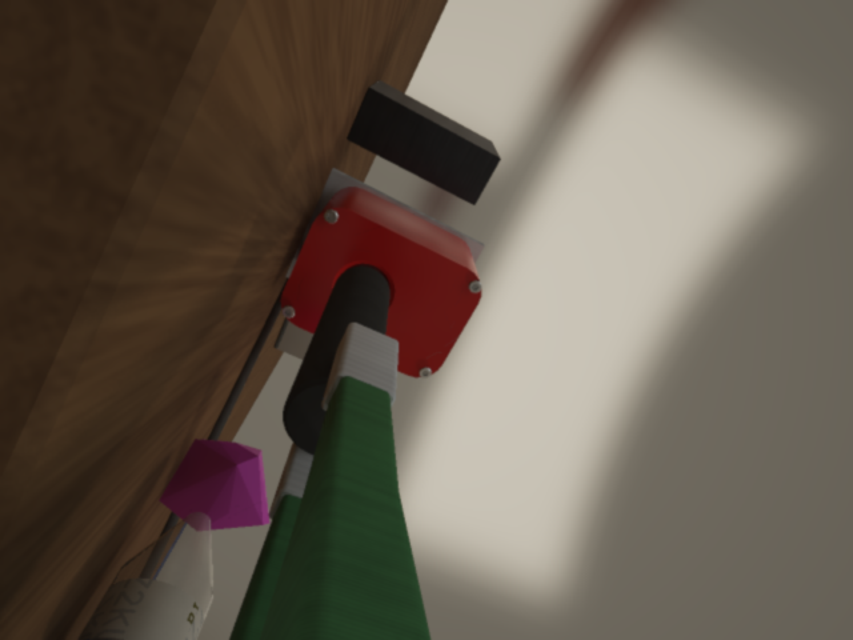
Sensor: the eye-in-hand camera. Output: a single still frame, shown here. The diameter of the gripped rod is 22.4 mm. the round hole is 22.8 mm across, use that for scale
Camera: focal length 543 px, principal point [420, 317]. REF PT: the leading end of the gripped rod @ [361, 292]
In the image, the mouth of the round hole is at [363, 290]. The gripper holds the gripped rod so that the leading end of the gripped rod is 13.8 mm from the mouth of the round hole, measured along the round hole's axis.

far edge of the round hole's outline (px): [357, 314]
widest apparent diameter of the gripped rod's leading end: 50 px
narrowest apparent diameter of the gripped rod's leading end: 47 px
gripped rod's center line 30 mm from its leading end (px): [354, 320]
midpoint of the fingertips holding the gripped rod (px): [342, 397]
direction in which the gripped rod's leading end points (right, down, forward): [-0.02, -0.36, 0.93]
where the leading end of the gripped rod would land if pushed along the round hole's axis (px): [365, 281]

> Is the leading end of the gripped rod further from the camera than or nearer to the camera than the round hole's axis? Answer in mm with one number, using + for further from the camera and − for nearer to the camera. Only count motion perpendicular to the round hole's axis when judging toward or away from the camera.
-4.3

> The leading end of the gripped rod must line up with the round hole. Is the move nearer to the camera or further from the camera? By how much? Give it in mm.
further, 4.3 mm

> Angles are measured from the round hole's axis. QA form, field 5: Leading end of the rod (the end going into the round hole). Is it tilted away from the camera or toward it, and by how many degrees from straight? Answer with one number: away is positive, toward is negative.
2°

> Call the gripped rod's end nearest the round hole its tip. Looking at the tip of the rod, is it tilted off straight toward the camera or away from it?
Away
